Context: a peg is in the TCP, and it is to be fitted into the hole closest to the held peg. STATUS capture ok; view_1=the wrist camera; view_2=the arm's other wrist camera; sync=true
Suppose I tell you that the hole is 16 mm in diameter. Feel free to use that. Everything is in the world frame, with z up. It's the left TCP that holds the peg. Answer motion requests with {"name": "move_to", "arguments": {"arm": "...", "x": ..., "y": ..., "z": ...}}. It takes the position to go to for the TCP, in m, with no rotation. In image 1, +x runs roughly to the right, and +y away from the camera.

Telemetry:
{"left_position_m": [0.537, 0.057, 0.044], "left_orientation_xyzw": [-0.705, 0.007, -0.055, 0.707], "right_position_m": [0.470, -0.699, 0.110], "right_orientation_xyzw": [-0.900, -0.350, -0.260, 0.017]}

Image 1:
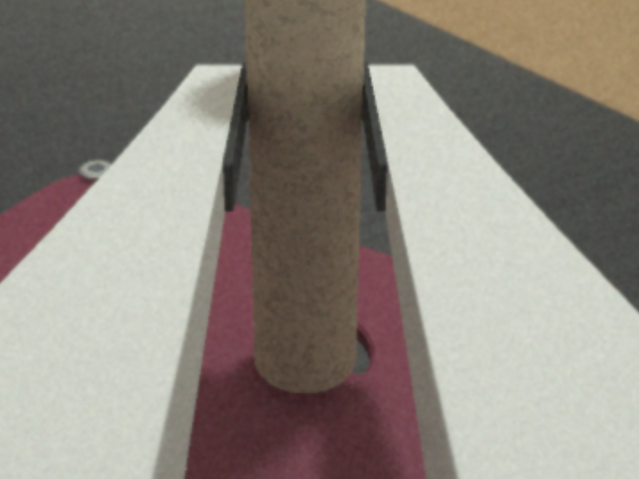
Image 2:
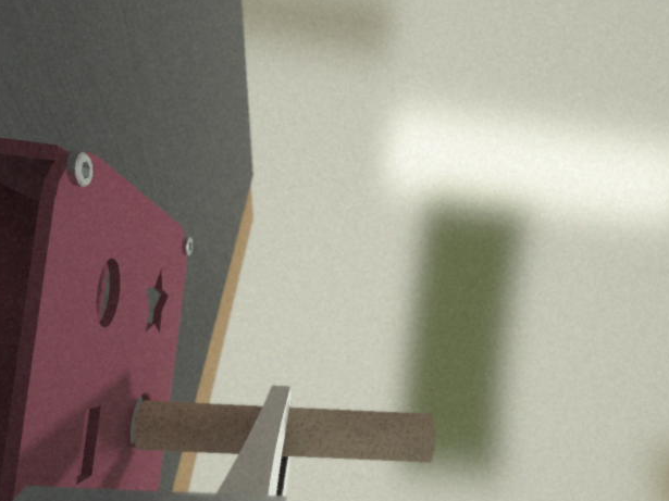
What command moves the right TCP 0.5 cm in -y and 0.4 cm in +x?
{"name": "move_to", "arguments": {"arm": "right", "x": 0.474, "y": -0.704, "z": 0.110}}

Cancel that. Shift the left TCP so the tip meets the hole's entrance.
{"name": "move_to", "arguments": {"arm": "left", "x": 0.539, "y": 0.061, "z": 0.042}}
